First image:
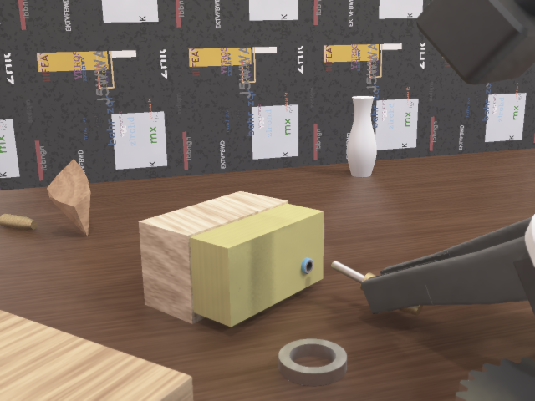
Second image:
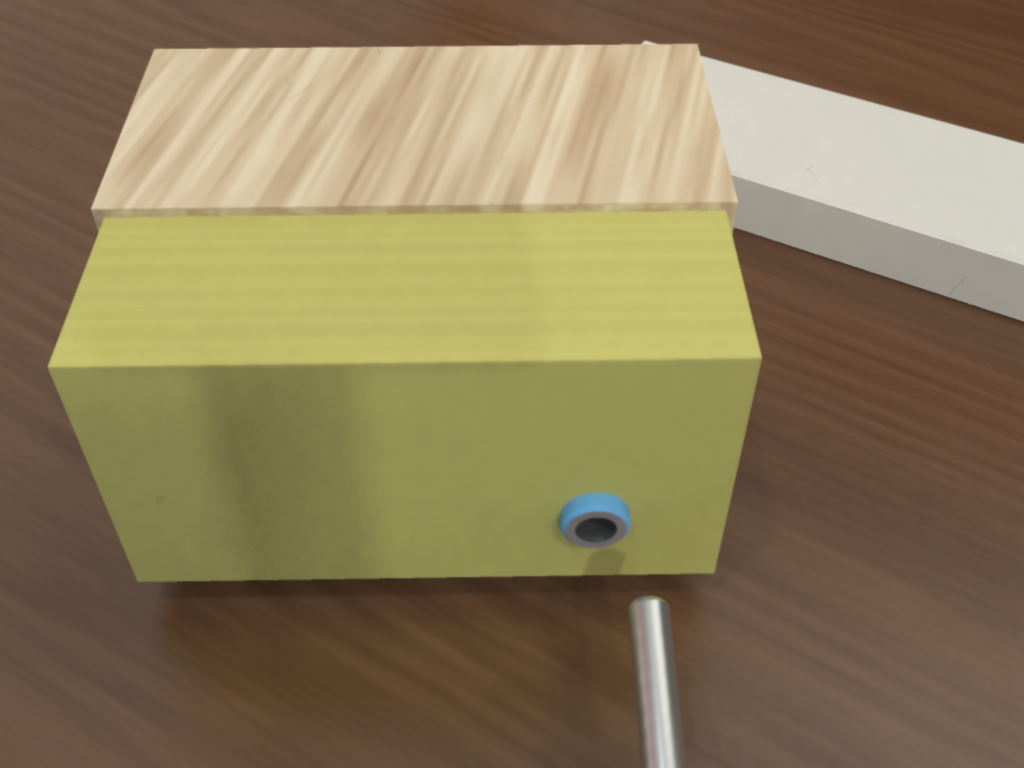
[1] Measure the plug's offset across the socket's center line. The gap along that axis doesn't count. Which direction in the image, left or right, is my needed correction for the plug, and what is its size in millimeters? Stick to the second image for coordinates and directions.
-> Left, 4.5 mm
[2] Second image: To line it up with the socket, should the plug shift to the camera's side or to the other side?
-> the other side
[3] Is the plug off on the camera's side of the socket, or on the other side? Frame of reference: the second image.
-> the camera's side
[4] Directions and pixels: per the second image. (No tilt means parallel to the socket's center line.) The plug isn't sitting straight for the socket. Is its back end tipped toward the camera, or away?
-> Away
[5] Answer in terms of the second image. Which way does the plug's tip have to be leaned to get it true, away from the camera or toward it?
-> Away
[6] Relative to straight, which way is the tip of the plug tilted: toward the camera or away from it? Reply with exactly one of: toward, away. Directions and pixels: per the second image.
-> toward
